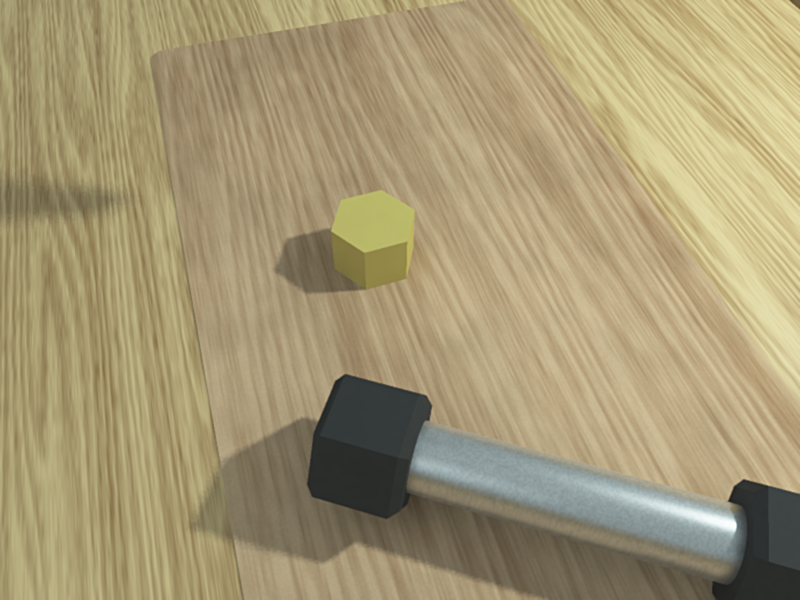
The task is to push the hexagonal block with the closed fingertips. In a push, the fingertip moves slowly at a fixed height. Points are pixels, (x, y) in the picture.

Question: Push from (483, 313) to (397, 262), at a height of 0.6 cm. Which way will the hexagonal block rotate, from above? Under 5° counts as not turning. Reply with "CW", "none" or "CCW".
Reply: none
